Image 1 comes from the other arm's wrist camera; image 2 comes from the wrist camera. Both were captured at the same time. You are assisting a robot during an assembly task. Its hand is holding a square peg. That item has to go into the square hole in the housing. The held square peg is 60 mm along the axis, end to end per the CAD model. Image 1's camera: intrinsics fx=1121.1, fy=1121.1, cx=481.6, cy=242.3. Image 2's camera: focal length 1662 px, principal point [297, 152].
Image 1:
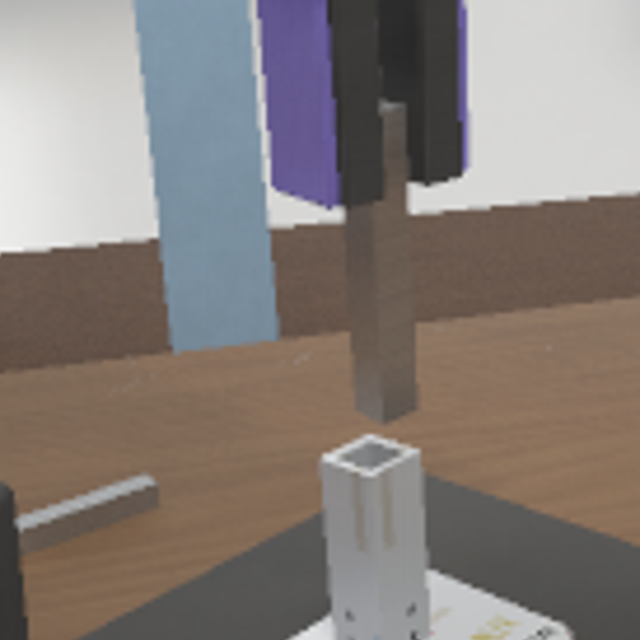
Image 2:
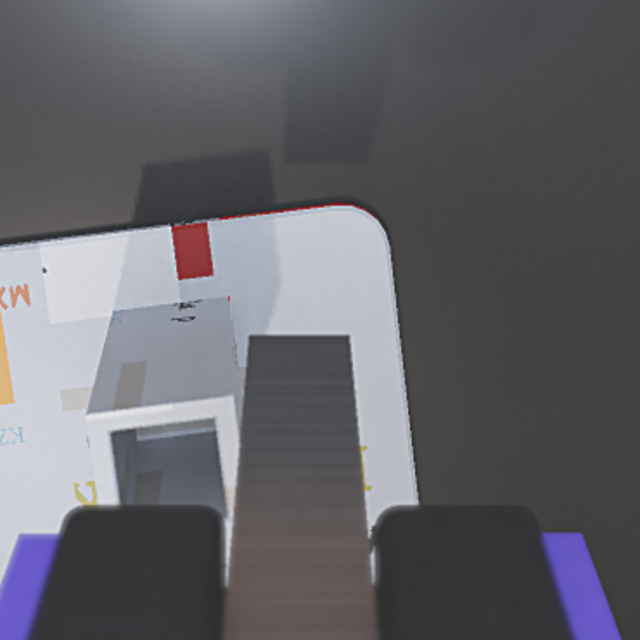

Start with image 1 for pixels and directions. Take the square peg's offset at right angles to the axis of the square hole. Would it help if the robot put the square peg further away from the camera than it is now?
No
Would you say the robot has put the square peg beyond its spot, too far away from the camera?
Yes
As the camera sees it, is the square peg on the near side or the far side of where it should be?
the far side
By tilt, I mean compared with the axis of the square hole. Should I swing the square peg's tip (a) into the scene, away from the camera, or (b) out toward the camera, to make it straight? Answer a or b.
b
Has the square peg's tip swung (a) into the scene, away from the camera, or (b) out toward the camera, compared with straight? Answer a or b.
a
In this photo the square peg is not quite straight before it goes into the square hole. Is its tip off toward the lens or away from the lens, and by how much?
Away from the lens, 5°
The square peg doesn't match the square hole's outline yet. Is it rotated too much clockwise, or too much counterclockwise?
It's rotated too much clockwise.
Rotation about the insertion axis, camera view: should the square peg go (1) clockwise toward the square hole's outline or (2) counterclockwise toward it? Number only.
2
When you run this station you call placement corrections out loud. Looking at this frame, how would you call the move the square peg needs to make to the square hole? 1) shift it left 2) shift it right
1
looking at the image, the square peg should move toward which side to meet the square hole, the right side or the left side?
the left side
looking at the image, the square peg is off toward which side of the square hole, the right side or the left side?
the right side
